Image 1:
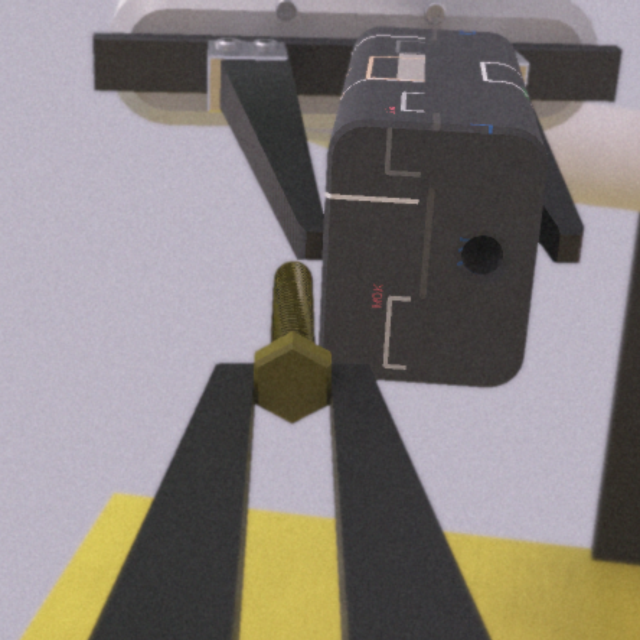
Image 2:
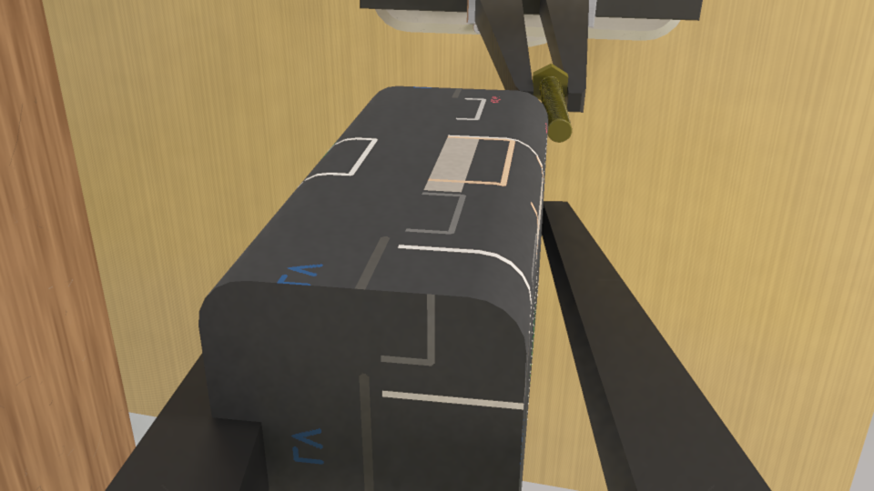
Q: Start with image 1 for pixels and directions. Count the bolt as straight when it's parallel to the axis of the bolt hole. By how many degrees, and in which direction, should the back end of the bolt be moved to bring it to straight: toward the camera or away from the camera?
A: 2.5°, away from the camera
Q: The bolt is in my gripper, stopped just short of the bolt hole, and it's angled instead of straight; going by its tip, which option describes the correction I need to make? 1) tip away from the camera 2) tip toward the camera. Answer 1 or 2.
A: 2
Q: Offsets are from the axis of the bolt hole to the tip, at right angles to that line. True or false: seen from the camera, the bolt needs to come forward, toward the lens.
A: False
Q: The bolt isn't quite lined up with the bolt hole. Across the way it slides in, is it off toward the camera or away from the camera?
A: toward
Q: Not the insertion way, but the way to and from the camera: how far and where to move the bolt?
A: 4 mm farther from the camera
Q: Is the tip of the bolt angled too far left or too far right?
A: Too far left
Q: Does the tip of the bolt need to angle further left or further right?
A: Further right
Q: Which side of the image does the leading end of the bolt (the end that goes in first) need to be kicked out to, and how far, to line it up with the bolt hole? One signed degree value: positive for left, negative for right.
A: -5.2°
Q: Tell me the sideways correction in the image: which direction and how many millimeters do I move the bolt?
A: Right, 25 mm
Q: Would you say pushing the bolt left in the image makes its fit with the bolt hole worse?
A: Yes
